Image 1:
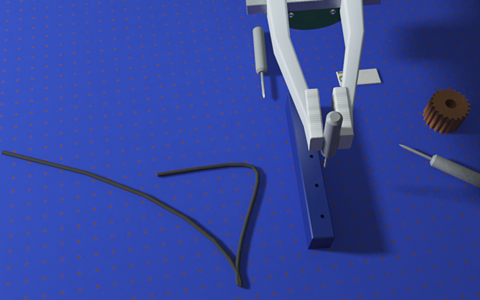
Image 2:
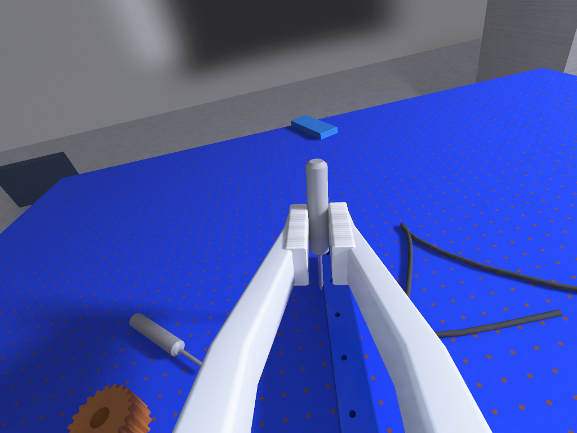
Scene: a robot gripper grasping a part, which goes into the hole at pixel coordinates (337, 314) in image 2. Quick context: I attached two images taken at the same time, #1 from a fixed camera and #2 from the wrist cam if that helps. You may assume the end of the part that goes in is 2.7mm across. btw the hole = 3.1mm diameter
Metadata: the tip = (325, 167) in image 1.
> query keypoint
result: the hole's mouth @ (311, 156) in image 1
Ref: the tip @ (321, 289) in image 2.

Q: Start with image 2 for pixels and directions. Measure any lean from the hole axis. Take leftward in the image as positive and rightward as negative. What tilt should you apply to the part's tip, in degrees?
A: -7°
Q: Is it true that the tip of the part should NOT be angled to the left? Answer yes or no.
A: yes
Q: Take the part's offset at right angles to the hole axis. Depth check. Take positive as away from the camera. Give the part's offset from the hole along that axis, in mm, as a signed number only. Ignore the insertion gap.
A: +14.8
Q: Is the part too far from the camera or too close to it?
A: Too far from the camera, by 14.8 mm.
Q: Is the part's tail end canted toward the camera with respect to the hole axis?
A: No
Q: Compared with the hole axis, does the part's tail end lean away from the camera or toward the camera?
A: Away
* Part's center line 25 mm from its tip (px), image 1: (327, 154)
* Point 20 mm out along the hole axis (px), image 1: (315, 143)
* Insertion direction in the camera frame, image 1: [-0.04, 0.52, 0.86]
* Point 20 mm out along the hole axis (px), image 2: (333, 292)
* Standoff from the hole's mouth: 6.3 mm
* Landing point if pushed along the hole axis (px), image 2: (322, 296)
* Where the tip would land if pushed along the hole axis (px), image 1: (323, 171)
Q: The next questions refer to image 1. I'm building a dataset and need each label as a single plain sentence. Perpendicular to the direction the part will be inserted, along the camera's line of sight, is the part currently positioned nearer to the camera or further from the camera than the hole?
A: It is positioned nearer to the camera.
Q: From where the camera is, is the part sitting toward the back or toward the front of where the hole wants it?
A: front
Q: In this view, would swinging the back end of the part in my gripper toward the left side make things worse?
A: Yes
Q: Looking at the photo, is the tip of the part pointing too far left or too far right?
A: It's pointing too far right.
